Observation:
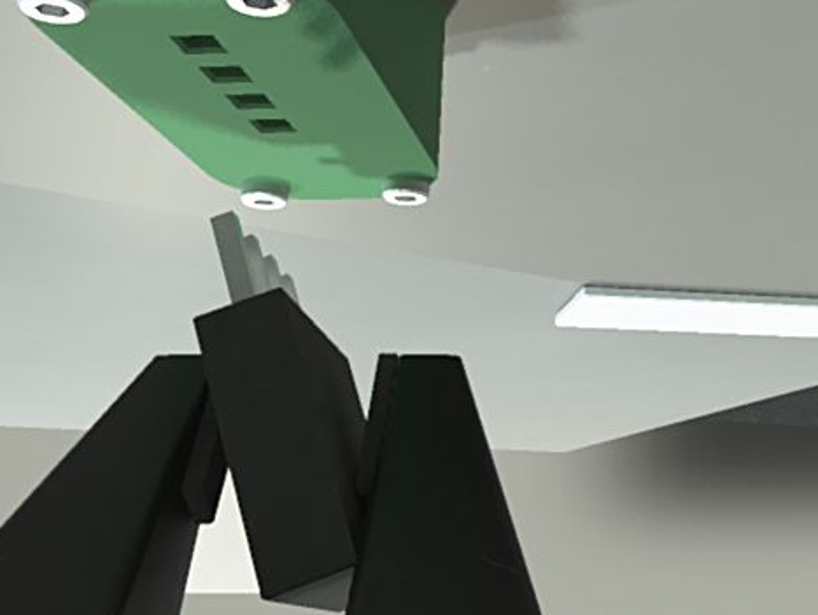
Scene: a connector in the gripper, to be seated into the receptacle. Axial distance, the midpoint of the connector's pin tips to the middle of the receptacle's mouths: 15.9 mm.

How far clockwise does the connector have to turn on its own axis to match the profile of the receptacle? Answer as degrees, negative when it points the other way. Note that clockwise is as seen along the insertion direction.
-3.8

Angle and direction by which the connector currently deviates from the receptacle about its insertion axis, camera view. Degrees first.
3.8° clockwise

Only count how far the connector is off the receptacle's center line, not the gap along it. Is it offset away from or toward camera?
Away

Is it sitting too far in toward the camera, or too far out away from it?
Too far out away from it

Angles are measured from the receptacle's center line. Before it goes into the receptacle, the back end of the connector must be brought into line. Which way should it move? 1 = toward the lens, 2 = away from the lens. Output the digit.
2

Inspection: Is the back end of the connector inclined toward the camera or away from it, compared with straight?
The back end is inclined 7.8° toward the camera.

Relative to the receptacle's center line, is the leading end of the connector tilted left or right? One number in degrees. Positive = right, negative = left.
-18.7

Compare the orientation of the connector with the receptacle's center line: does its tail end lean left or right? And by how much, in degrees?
right, 18.7°

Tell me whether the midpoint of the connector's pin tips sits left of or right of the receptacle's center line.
right
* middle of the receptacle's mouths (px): (238, 88)
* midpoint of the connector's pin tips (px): (254, 250)
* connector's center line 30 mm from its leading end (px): (324, 511)
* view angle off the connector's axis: 69.3°
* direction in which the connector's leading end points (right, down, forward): [-0.35, -0.86, 0.38]
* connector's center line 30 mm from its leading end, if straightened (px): (226, 531)
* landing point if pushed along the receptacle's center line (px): (267, 118)
